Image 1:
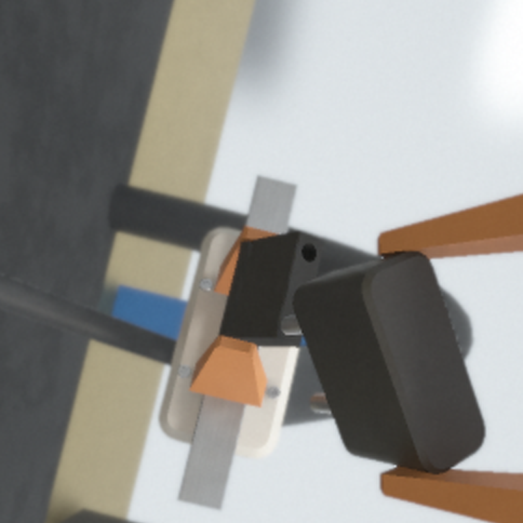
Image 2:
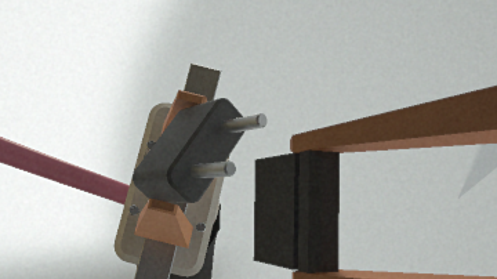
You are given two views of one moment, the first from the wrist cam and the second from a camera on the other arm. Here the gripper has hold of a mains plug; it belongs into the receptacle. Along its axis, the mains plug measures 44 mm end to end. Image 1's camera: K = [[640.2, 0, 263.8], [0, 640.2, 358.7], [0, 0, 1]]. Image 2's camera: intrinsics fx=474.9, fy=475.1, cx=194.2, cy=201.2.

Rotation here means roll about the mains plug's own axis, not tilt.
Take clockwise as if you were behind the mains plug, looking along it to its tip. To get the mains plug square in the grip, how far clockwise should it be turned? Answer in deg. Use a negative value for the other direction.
22
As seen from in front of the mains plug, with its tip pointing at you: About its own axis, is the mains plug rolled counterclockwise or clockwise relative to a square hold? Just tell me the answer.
Clockwise
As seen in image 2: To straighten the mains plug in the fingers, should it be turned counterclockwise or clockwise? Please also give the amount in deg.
Counterclockwise, 22 degrees
